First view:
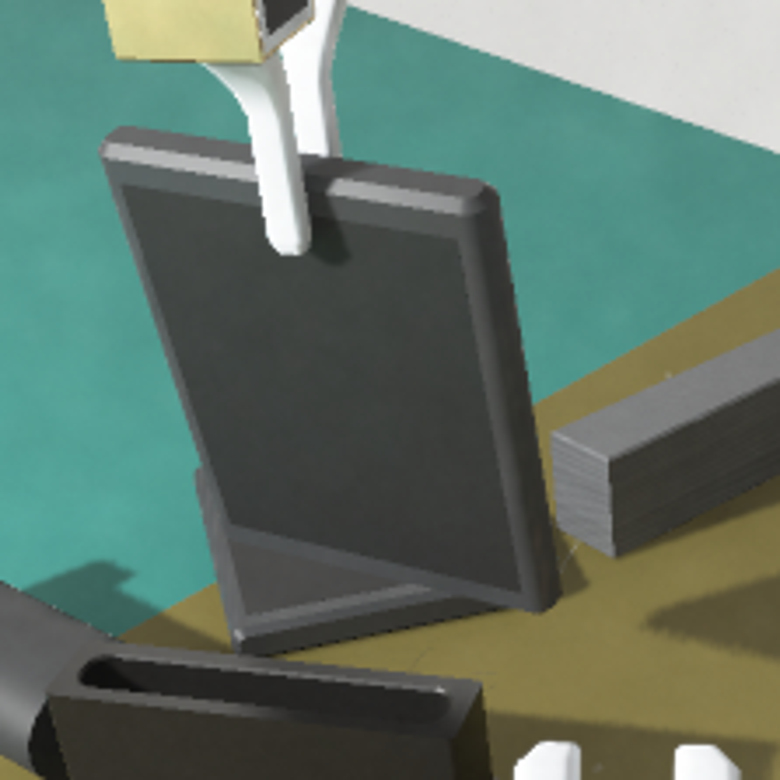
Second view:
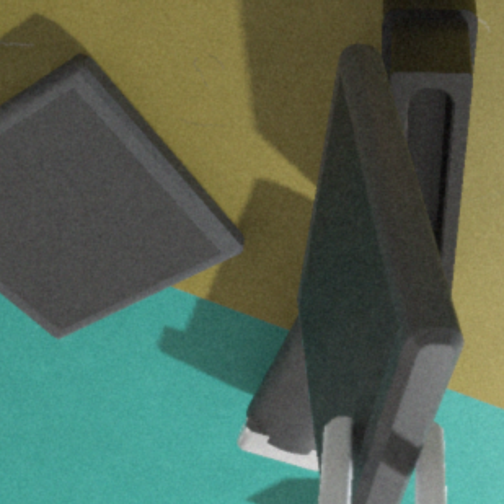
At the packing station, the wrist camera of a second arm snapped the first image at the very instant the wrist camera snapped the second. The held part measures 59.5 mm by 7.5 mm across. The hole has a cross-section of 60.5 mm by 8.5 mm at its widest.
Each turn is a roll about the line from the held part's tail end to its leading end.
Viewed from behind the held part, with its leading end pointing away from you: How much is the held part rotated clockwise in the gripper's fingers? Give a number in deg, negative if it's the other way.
+11

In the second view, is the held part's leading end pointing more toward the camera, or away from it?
Away

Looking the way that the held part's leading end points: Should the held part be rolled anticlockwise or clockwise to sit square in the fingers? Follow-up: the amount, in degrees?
11° anticlockwise
